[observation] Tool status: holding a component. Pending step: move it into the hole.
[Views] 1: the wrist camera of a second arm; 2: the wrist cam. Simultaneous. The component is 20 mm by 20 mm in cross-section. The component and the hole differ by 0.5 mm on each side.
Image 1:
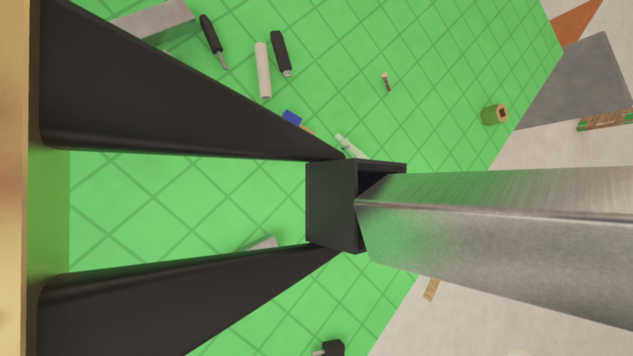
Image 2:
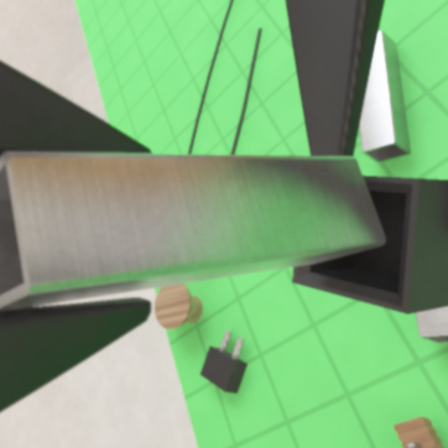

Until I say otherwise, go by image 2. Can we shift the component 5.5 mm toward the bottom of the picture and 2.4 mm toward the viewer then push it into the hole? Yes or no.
No. Tilt the component's back end 2° toward the top of the picture, pivoting on its leading end. Roll it 24° clockwise, as seen from its back end. Then make that move, and push it straight in.
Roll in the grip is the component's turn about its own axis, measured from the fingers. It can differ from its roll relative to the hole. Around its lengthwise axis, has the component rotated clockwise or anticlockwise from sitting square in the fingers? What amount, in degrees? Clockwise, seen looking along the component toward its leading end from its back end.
20° anticlockwise
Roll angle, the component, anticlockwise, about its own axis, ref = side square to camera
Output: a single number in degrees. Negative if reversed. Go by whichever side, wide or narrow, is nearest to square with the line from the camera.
14
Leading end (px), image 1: (380, 216)
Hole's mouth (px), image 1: (383, 203)
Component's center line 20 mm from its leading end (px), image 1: (452, 223)
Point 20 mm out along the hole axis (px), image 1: (449, 208)
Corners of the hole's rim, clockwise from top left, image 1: (362, 169), (401, 172), (401, 233), (362, 241)
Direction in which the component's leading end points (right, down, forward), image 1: [-0.68, 0.01, 0.74]
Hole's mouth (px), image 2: (348, 236)
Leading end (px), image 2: (330, 212)
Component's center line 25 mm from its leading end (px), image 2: (252, 218)
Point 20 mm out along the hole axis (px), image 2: (289, 239)
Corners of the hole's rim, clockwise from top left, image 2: (310, 186), (401, 193), (392, 294), (304, 272)
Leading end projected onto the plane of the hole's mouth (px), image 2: (337, 212)
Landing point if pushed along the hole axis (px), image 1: (373, 215)
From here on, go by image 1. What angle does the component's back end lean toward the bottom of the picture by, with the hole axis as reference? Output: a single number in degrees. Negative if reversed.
0
